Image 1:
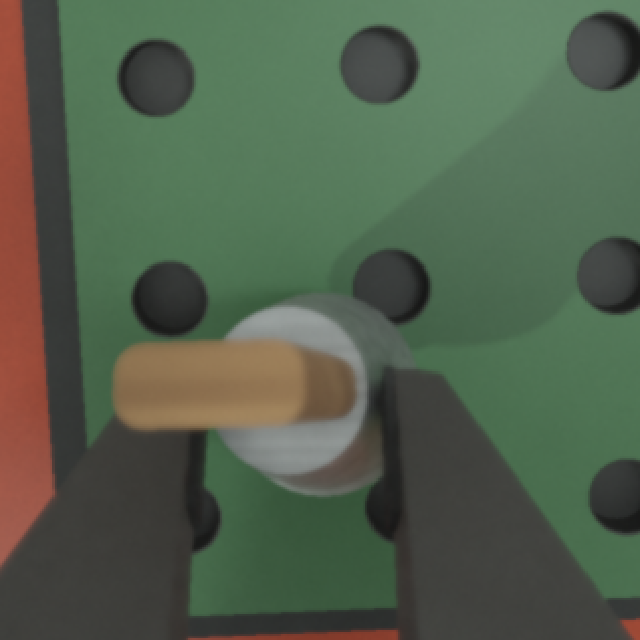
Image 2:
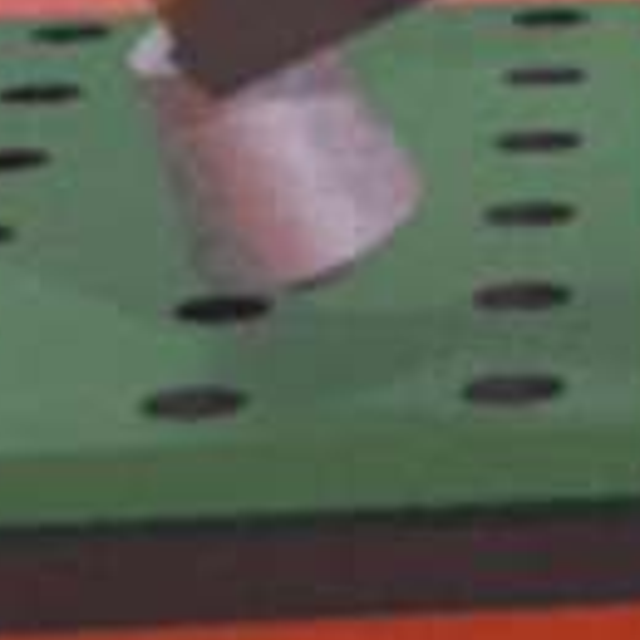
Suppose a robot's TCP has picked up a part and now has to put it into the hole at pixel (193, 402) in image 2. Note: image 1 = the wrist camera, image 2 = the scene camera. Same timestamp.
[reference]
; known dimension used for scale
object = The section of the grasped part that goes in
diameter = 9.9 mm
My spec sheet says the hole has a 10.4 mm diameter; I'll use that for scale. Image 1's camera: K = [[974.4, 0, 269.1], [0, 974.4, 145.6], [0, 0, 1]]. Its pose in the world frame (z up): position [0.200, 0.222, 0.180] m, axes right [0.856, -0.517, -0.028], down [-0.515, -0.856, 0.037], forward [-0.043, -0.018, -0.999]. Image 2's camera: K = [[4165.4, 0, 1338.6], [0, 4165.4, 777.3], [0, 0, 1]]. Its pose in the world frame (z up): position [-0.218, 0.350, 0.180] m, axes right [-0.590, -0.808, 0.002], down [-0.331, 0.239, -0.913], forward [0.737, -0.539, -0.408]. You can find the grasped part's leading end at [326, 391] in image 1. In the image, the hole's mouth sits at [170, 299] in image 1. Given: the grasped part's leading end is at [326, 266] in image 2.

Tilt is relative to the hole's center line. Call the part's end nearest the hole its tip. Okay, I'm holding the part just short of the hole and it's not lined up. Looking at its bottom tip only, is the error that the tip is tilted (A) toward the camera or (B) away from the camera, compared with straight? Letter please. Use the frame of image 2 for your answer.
B

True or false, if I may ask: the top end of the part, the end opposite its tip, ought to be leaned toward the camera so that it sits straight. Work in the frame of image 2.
False

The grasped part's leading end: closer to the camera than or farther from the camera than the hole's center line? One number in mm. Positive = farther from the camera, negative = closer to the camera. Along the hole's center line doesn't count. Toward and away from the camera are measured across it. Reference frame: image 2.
19.8

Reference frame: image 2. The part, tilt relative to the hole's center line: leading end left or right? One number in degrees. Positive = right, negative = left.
18

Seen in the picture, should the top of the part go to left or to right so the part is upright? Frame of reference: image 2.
right

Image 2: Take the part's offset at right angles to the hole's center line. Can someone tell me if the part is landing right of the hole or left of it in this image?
It's landing right of it.

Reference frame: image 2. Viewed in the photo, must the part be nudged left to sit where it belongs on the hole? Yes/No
Yes
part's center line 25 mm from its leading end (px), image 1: [291, 389]
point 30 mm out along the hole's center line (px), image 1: [135, 352]
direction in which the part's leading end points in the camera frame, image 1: [0.21, 0.25, 0.95]
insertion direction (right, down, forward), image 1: [0.03, -0.04, 1.00]
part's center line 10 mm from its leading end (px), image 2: [287, 184]
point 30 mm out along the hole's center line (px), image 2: [159, 110]
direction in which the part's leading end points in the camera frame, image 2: [0.26, 0.78, 0.57]
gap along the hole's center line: 7.2 mm
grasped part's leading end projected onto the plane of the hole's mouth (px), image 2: [332, 332]
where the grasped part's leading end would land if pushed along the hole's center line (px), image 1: [325, 377]

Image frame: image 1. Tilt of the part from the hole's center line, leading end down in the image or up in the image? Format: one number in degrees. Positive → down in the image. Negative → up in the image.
16

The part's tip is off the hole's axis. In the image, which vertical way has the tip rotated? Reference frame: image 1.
Down
